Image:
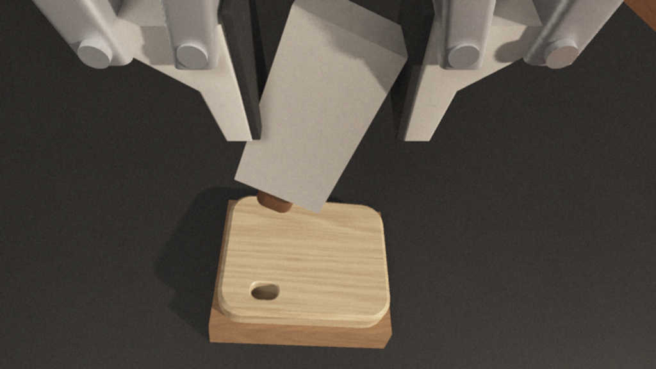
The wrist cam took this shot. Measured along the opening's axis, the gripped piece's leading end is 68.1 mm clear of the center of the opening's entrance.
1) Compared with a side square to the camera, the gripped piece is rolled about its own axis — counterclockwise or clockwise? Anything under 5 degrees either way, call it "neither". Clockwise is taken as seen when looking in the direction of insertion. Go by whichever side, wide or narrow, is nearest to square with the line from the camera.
neither
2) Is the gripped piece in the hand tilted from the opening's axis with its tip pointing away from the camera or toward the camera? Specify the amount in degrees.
6 degrees toward
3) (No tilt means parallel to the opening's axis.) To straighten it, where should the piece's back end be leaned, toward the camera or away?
It should be leaned toward the camera.
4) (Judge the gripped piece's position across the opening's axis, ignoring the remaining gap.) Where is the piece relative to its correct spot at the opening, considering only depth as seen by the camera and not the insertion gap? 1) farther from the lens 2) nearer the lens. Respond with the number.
2
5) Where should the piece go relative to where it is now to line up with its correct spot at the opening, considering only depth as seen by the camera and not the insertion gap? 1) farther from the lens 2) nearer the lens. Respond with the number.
1
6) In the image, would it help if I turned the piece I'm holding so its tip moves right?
Yes
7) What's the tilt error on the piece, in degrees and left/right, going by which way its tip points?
12° left
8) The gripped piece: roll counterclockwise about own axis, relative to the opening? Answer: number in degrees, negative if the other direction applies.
-14
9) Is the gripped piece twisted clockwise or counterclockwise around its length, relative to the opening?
clockwise
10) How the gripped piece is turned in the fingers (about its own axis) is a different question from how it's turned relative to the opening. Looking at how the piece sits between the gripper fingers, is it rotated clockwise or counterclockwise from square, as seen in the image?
Clockwise
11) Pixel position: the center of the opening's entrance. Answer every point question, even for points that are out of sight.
(264, 290)
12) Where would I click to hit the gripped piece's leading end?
(273, 202)
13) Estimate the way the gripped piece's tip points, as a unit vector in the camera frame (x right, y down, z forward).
[-0.36, 0.62, 0.70]
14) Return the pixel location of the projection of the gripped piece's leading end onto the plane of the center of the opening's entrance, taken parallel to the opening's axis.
(264, 294)
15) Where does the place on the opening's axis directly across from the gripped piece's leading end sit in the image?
(273, 197)
